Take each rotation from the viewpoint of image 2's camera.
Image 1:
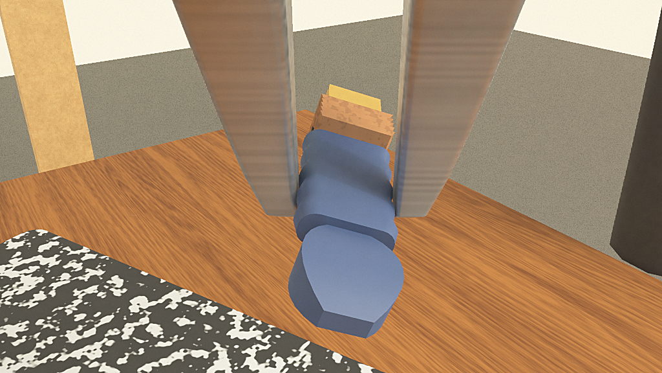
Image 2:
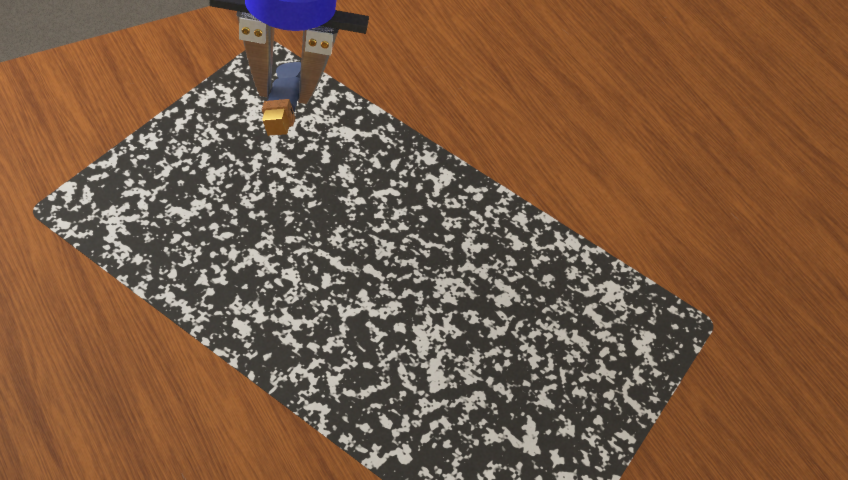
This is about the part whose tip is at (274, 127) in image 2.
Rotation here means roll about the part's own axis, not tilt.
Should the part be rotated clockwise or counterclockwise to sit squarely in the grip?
Clockwise
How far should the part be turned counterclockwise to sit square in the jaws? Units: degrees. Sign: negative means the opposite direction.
-18
